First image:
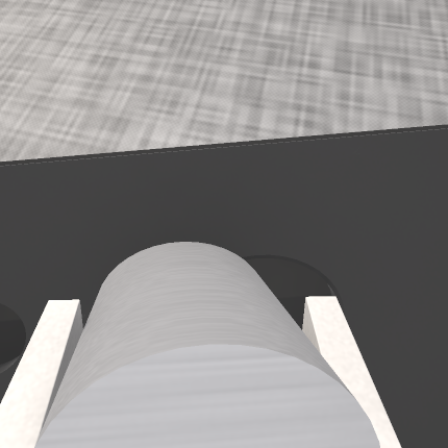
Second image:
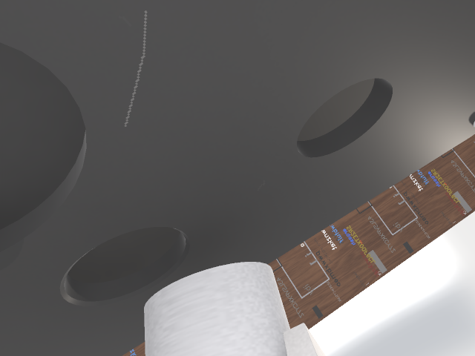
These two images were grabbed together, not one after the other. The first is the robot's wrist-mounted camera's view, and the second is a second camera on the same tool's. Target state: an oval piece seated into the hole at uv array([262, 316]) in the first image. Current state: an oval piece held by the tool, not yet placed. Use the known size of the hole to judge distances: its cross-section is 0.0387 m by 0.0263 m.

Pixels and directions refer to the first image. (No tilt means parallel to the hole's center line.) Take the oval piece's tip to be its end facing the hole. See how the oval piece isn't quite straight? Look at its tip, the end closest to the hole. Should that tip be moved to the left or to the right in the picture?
Right

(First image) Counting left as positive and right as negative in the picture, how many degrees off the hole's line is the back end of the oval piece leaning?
-7.7°
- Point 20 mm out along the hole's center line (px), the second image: (134, 338)

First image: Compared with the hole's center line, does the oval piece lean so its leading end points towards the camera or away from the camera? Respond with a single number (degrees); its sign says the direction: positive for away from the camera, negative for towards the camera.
+0.6

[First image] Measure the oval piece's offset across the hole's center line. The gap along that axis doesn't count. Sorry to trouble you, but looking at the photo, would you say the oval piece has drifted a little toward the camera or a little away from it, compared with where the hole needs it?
toward
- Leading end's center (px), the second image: (207, 292)
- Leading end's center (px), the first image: (182, 301)
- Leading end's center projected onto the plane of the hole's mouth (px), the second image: (195, 247)
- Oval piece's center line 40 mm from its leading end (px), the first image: (198, 404)
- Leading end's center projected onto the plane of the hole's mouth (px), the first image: (187, 281)
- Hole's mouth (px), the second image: (126, 269)

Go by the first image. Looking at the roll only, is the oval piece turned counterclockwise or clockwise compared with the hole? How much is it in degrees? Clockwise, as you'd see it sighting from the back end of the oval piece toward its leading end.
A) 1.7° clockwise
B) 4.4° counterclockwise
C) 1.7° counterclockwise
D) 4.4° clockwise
D

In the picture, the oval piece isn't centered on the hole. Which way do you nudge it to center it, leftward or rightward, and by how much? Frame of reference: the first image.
Rightward, 18.4 mm

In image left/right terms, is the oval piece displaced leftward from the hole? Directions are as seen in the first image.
Yes
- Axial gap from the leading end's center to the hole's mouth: 14.7 mm
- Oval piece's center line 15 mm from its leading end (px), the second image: (217, 352)
